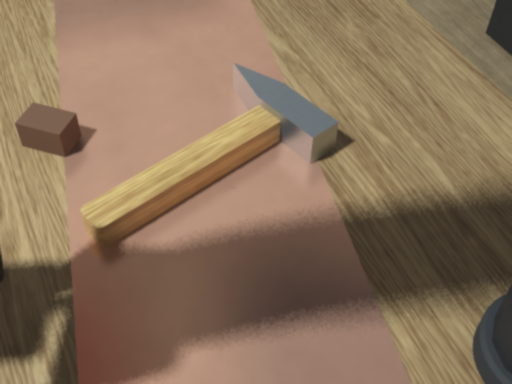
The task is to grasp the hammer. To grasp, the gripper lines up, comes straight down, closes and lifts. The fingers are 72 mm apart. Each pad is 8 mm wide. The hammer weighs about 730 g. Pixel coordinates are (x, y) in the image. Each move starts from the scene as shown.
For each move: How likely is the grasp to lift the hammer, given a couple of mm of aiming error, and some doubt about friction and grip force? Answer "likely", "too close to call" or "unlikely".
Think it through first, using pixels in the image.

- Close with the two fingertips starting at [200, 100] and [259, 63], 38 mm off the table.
Way in: clear.
Between the pads: nothing. They close 7 mm short of it.
Answer: unlikely

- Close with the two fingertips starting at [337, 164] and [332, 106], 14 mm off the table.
Way in: clear.
The fingers overlap it by 16 mm from their tips.
They meet a corner or a slope.
That's too steep for friction to hold.
Answer: unlikely
